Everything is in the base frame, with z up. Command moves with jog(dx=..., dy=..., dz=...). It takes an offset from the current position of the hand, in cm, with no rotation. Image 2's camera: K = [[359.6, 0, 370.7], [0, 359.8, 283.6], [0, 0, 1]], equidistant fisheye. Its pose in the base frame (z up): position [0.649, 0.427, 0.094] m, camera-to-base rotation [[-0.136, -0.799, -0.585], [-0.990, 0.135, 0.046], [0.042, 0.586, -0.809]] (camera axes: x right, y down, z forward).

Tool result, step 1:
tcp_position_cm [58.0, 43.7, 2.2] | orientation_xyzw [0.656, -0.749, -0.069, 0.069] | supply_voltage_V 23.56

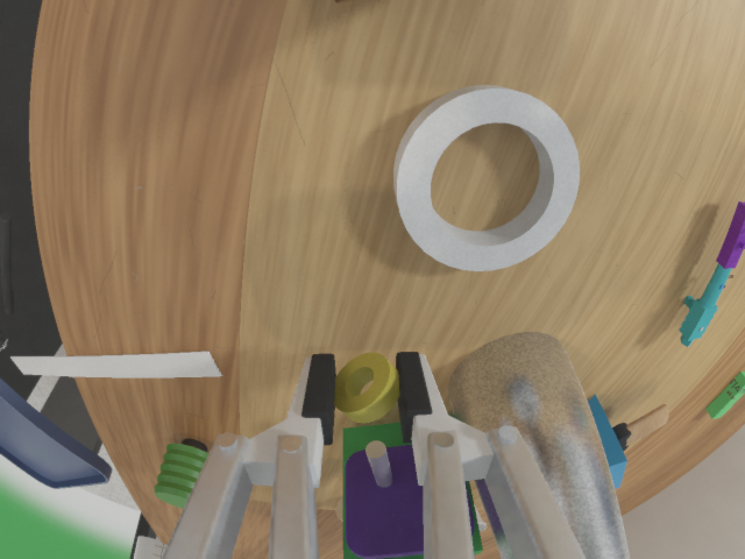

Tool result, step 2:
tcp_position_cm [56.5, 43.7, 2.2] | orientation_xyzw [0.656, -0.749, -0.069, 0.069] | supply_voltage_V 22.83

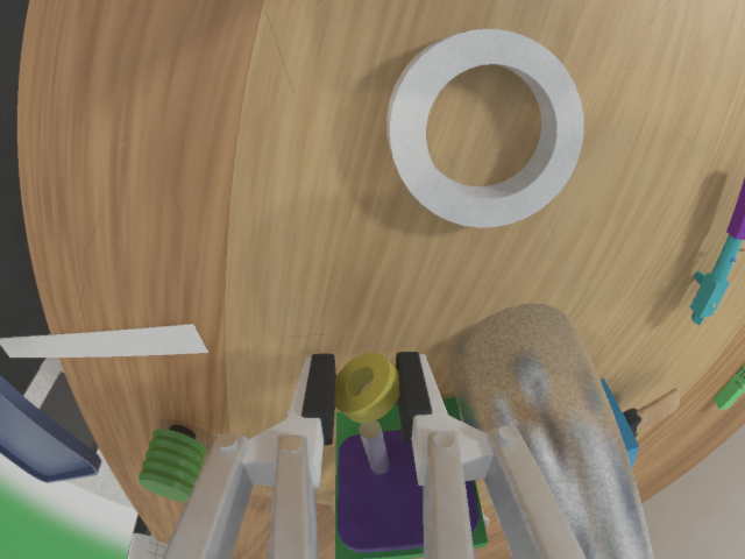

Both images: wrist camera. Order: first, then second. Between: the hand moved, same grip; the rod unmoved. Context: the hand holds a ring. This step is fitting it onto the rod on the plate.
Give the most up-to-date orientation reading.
[0.656, -0.749, -0.069, 0.069]
